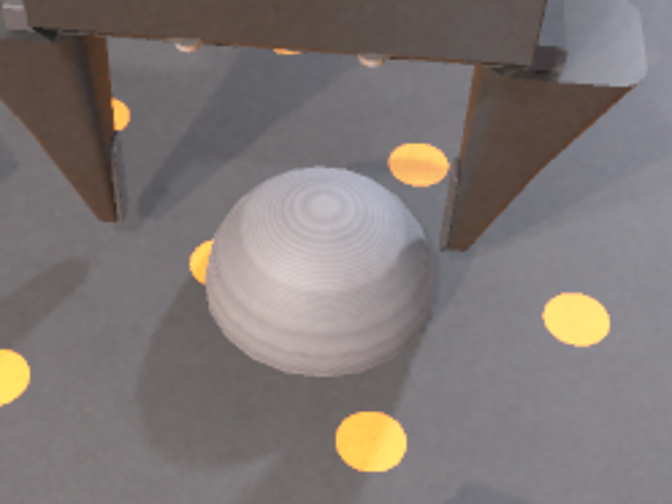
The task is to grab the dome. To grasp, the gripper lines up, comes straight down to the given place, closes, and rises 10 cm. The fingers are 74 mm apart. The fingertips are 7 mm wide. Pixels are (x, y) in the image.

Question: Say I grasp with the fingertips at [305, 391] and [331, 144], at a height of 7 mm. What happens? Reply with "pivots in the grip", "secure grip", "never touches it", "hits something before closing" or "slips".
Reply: secure grip
